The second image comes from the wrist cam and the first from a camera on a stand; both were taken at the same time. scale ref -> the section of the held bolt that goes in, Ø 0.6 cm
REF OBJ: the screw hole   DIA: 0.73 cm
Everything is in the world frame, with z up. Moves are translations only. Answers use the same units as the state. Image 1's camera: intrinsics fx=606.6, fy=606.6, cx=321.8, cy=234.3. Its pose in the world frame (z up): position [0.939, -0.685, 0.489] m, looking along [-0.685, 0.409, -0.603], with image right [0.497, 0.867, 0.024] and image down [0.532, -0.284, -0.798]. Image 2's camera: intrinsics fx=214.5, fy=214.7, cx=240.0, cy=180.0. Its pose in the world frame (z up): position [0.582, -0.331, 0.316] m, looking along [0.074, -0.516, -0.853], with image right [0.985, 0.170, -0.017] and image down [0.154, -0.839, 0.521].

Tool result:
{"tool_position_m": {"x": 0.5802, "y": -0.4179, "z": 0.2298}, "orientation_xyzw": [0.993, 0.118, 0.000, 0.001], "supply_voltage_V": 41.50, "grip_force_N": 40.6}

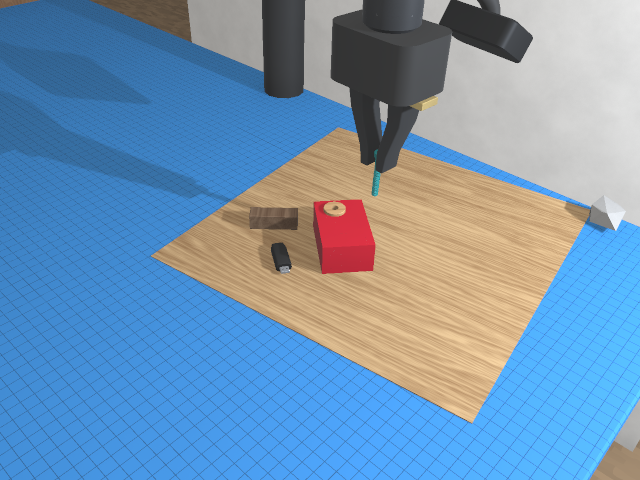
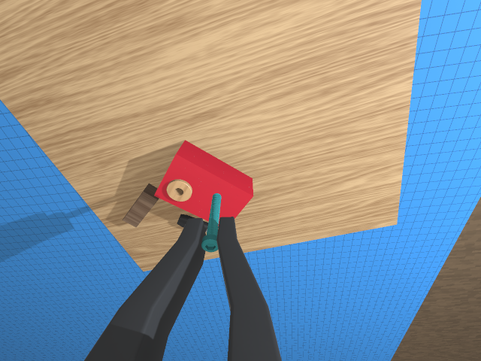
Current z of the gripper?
0.2298

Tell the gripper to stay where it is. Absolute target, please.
{"x": 0.5802, "y": -0.4179, "z": 0.2298}
